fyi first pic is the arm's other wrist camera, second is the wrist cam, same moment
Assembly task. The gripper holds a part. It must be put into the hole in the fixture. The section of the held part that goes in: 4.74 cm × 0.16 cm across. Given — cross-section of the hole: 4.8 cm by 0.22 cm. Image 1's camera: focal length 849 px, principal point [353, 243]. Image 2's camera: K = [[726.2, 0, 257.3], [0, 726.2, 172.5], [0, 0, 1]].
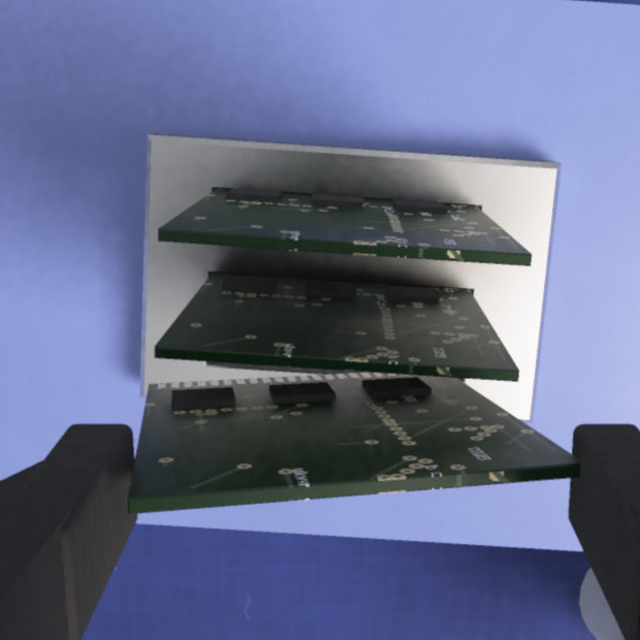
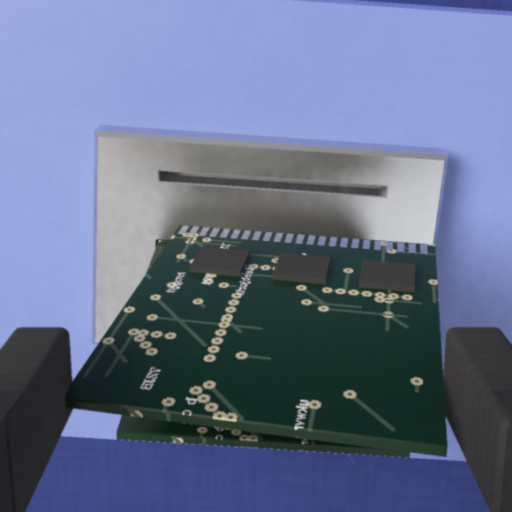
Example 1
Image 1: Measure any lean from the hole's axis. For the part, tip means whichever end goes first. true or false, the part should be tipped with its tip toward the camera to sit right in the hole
true
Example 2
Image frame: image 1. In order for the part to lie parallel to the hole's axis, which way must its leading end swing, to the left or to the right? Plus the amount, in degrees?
Right, 10°
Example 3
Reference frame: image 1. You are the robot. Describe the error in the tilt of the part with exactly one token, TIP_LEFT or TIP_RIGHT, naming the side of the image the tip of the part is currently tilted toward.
TIP_LEFT
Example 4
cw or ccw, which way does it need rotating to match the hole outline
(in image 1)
cw
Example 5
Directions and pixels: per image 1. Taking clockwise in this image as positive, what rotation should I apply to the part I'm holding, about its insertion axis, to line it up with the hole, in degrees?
+4°
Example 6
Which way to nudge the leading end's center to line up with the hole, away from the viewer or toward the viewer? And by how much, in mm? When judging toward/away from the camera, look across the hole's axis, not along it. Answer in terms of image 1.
Away, 3.9 mm
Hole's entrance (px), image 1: [335, 368]
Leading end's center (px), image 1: [300, 380]
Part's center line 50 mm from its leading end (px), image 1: [365, 483]
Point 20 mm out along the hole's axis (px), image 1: [333, 406]
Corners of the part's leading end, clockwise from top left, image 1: [151, 383], [439, 368], [439, 377], [152, 393]
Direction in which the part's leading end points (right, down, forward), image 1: [-0.19, -0.05, 0.98]
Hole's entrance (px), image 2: [273, 184]
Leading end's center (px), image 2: [303, 237]
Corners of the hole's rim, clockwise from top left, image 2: [159, 171], [387, 186], [386, 196], [158, 181]
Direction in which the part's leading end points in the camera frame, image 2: [0.19, -0.36, 0.91]
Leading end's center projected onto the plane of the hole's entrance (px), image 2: [297, 204]
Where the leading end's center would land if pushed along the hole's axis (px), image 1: [306, 344]
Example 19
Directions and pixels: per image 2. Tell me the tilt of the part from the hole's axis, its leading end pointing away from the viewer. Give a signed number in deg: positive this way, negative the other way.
-5
